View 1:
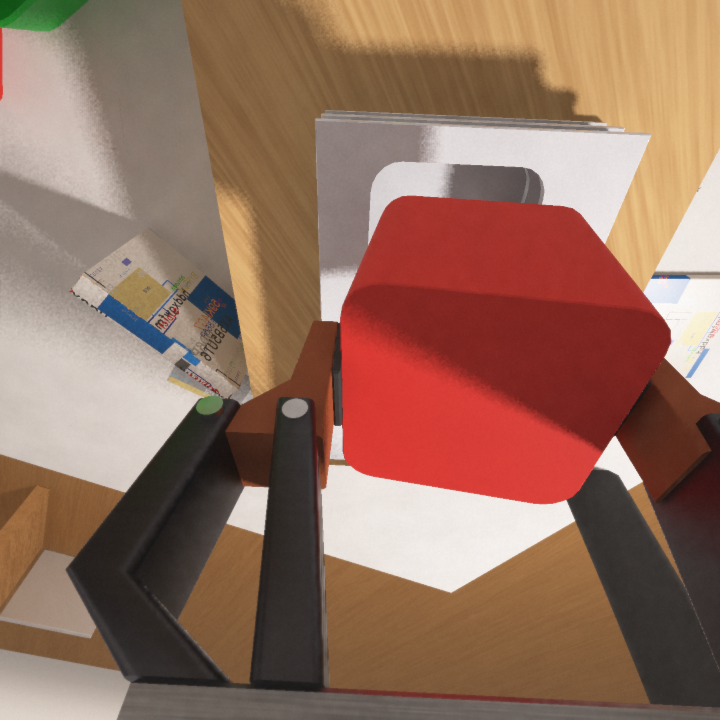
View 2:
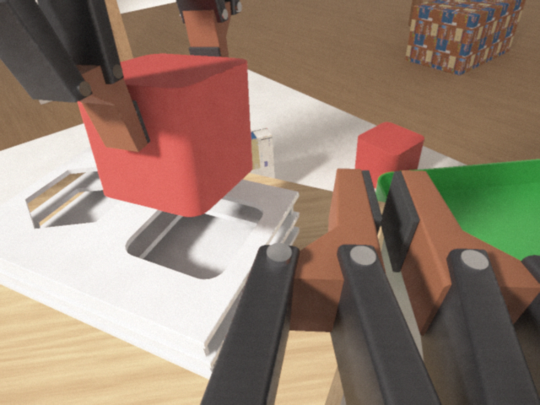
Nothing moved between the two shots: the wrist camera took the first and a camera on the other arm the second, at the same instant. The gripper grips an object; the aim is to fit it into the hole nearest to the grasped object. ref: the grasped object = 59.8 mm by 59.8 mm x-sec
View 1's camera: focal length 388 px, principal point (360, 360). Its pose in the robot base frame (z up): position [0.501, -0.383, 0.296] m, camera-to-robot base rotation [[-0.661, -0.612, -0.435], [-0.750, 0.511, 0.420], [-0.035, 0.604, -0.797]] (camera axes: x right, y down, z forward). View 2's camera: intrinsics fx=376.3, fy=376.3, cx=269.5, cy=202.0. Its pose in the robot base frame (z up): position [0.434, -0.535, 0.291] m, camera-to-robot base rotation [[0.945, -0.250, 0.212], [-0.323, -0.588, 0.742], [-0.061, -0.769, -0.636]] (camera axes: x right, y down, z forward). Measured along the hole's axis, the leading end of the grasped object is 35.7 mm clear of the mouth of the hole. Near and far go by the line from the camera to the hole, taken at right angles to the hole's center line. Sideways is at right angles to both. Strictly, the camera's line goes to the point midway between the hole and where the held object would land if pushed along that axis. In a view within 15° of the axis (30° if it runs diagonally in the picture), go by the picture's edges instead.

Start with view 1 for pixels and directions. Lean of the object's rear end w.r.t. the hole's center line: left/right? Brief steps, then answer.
Leading end at (465, 292)
50 mm back along its center line: (471, 394)
If it were straight, that would be at (504, 393)
The difference has a component of 31.7 px left
At about 4.45 px/mm, that's 31.7 / 4.45 = 7.1 mm
Its rear end leans asin(7.1 / 50) = 8° that way, so its leading end points right
Answer: Left
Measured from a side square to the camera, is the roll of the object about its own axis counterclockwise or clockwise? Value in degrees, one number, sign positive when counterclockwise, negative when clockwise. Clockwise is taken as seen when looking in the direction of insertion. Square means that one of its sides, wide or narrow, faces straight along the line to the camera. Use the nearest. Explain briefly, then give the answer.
Across its leading end, its midline runs from (377, 284) to (559, 302)
Square to the camera, that would run from (378, 301) to (564, 283)
So it's rolled about 13° clockwise
Answer: -13
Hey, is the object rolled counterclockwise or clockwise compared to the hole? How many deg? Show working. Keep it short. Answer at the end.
Across its leading end, its midline runs from (377, 284) to (559, 302)
Matched to the hole, that would run from (377, 282) to (559, 303)
So it's rolled about 1° counterclockwise
Answer: Counterclockwise, 1°
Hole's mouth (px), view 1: (447, 251)
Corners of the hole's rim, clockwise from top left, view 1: (372, 160), (552, 168), (505, 322), (364, 316)
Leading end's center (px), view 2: (182, 179)
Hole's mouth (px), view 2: (196, 227)
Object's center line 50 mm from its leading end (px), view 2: (166, 82)
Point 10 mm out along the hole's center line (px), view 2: (193, 214)
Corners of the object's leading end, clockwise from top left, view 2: (96, 195), (170, 149), (258, 165), (199, 220)
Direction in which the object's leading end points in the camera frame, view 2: [0.02, 0.86, 0.52]
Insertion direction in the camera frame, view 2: [0.06, 0.77, 0.64]
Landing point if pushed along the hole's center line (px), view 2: (195, 228)
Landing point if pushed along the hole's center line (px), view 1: (449, 252)
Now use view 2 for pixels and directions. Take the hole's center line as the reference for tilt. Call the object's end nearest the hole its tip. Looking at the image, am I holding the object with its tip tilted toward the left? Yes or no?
Yes
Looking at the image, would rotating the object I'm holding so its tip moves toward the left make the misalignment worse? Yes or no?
Yes
